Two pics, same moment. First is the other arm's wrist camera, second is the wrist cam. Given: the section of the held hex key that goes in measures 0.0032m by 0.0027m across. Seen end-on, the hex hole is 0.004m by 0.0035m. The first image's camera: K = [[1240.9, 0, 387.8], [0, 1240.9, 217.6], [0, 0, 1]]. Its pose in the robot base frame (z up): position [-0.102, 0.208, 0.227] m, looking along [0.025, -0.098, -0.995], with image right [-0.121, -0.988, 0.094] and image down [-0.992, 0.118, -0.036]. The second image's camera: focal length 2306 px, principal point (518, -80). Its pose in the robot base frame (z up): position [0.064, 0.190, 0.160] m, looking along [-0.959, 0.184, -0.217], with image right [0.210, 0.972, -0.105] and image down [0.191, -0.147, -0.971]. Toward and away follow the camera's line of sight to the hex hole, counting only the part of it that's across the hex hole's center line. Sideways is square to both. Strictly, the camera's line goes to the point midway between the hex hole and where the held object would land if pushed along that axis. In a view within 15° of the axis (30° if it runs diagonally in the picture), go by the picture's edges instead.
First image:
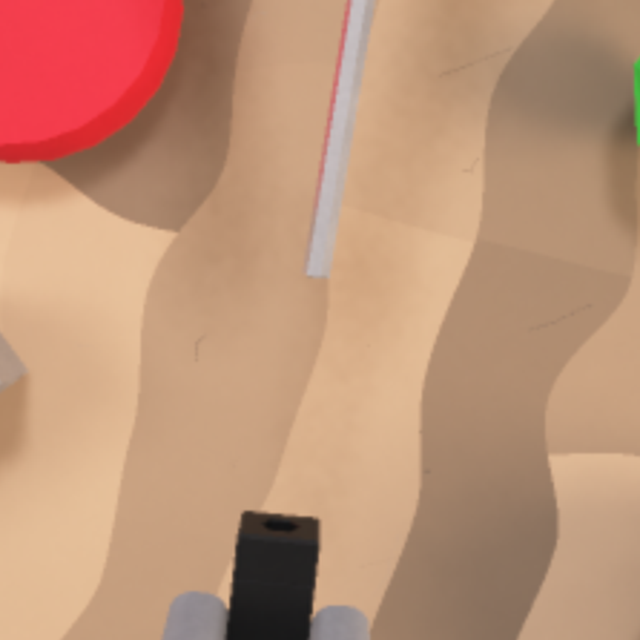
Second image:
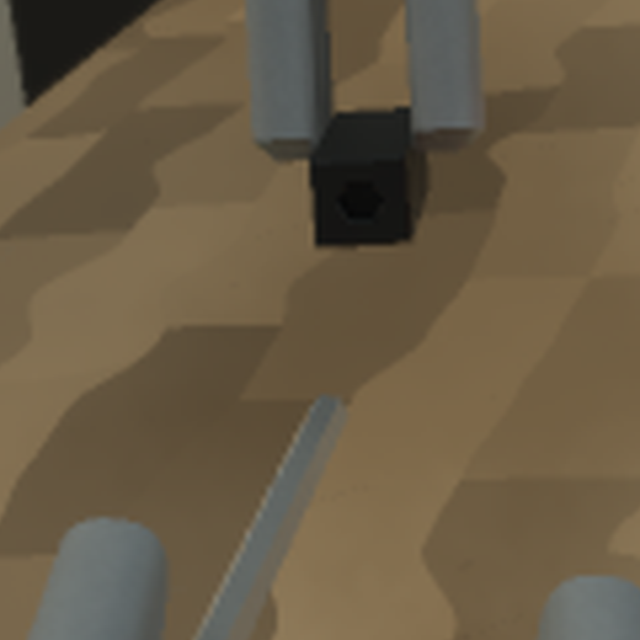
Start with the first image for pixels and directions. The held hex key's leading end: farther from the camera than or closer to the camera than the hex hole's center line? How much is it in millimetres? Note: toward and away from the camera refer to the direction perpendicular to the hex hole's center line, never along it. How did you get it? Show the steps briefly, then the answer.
The first image: leading end at (315, 276), hex hole at (280, 525)
The second image: leading end at (329, 412), hex hole at (359, 202)
Let g be the gap along the axis, d the offset away from the first image's camera, and s the offset to the right in the first image
s ≈ 0.8 mm
In the first image it looks 27.6 mm out along the axis: 0.95 g + 0.32 d = 27.6
In the second image it looks 15.8 mm out along the axis: 0.24 g + 0.86 d + 0.44 s = 15.8
Solving: g = 25.4 mm, d = 10.9 mm
Answer: 10.9 mm farther
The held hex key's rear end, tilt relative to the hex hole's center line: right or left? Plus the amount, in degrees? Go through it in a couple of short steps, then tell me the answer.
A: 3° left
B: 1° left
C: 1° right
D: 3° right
Leading end at (315, 276)
20 mm back along its center line: (344, 102)
If it were straight, that would be at (335, 101)
The difference has a component of 8.8 px right
At about 8.88 px/mm, that's 8.8 / 8.88 = 1.0 mm
Its rear end leans asin(1.0 / 20) = 3° that way, so its leading end points left
Answer: D
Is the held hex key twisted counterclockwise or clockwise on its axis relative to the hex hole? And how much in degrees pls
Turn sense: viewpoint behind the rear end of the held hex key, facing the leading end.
Hard to tell from this view: probably between 32° clockwise and 4° counterclockwise. I'd look again from closer, or from another side.
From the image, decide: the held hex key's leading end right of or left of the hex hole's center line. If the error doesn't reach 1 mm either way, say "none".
none
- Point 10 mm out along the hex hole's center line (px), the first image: (290, 433)
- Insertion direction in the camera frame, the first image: [-0.12, 0.99, 0.08]
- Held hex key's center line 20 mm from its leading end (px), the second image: (283, 507)
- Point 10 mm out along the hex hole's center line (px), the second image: (348, 229)
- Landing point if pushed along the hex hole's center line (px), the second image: (360, 322)
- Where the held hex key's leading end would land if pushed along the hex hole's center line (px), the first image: (290, 495)
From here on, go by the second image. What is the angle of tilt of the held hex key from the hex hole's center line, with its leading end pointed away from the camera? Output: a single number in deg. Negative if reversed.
-2
